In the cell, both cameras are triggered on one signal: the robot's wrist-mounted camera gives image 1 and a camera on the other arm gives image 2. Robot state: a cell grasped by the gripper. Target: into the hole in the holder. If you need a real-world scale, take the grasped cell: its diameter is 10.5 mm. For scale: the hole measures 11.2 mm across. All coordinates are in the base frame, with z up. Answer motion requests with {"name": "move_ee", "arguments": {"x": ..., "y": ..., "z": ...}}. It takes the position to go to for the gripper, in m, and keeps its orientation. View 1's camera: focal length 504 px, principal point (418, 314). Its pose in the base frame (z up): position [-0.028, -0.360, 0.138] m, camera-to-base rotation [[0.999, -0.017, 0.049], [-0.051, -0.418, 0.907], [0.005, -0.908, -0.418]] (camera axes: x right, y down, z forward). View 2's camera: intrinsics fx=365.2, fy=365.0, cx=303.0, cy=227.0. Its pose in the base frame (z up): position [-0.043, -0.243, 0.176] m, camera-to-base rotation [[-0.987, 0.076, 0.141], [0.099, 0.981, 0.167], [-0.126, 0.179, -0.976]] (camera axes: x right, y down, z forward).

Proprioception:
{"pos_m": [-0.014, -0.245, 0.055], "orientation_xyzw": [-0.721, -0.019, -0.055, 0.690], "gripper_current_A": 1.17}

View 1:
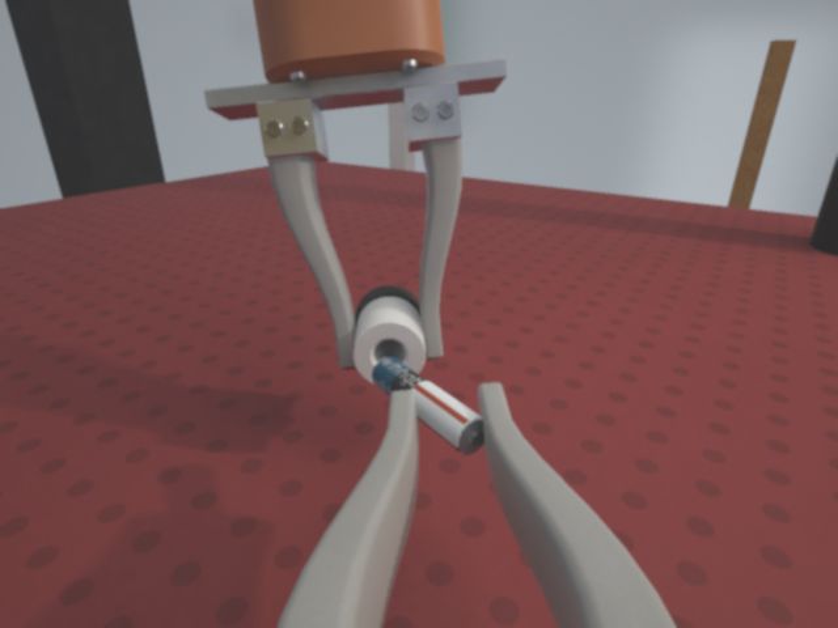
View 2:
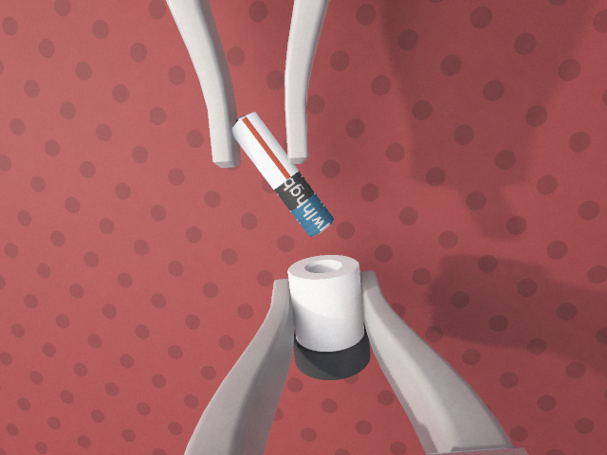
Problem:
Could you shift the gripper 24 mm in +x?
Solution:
{"name": "move_ee", "arguments": {"x": 0.010, "y": -0.245, "z": 0.055}}
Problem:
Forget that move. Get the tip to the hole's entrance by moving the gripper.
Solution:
{"name": "move_ee", "arguments": {"x": -0.013, "y": -0.231, "z": 0.053}}
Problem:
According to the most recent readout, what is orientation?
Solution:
[-0.721, -0.019, -0.055, 0.690]
